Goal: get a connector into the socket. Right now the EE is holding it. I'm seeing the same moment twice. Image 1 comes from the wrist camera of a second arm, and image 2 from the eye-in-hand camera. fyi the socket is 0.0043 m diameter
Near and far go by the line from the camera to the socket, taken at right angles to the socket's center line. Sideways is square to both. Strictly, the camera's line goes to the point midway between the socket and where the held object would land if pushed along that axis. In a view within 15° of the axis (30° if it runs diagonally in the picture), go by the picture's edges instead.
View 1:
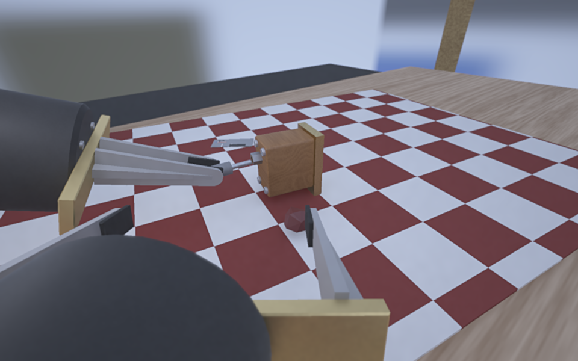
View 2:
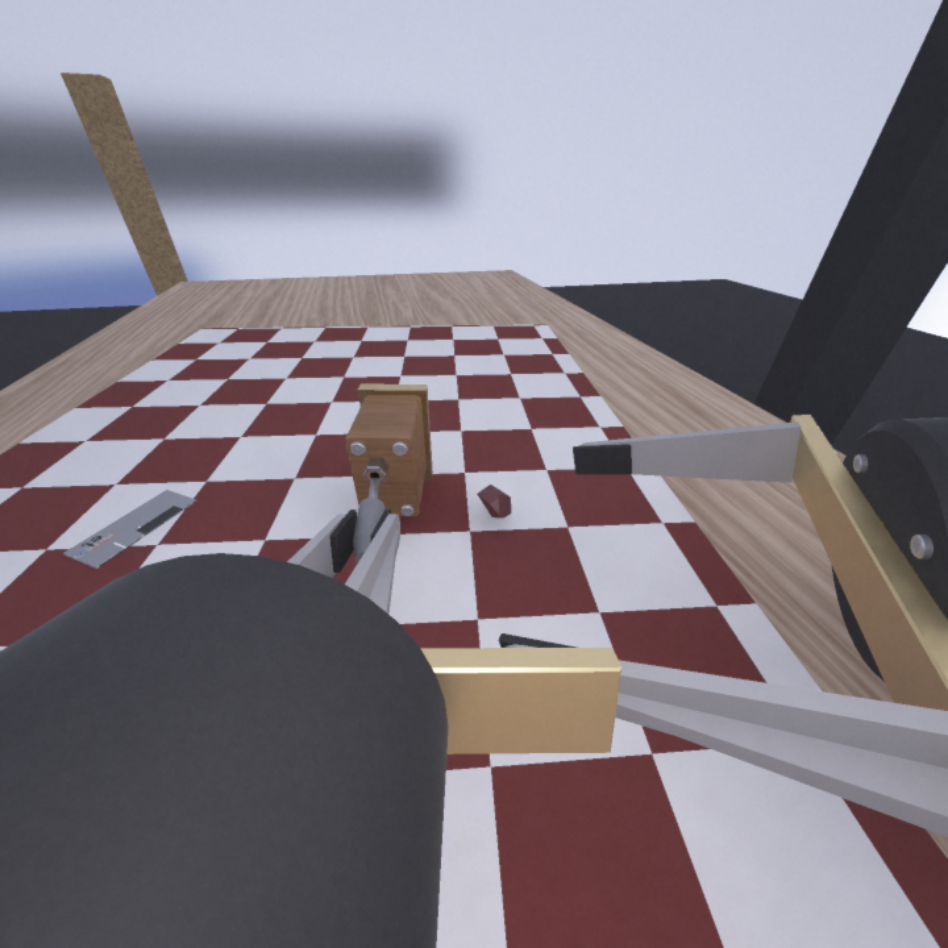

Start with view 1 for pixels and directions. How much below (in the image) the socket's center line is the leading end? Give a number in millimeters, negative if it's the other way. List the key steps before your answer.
Leading end at (251,161), socket at (251,159)
Gap along the axis ≈ 0.5 mm
Pushed straight in, it lands at (252,161)
Its miss has a component of 2.5 px down in the image
Scale that way ≈ 1.22 px/mm
Offset = 2.5 / 1.22 = 2.0 mm
Final answer: +2.0

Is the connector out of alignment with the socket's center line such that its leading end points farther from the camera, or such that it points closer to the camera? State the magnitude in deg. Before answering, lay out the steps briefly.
If it were straight, the connector would be seen about 78° from end-on
It's seen about 72° from end-on
Its rear end leans 78 - 72 = 6° closer to the camera, so its leading end points farther from the camera
Final answer: 6° farther

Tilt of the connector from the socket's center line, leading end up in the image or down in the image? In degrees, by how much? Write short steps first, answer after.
Leading end at (251,161)
20 mm back along its center line: (228,168)
If it were straight, that would be at (227,166)
The difference has a component of 1.4 px down in the image
At about 1.26 px/mm, that's 1.4 / 1.26 = 1.1 mm
Its rear end leans asin(1.1 / 20) = 3° that way, so its leading end points up in the image
Final answer: 3° up
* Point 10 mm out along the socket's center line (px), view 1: (240,161)
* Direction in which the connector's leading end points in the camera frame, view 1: [0.87, -0.28, 0.41]
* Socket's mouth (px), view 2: (374,475)
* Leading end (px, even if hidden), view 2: (375,480)
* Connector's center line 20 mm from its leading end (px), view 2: (371,511)
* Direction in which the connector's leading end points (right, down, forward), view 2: [-0.12, -0.59, 0.80]
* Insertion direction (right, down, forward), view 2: [-0.01, -0.59, 0.81]
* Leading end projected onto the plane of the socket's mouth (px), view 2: (375,479)

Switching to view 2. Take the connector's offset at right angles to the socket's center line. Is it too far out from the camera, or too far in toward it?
Too far out from the camera, 2.1 mm.

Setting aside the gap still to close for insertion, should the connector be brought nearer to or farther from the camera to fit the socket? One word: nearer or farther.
nearer
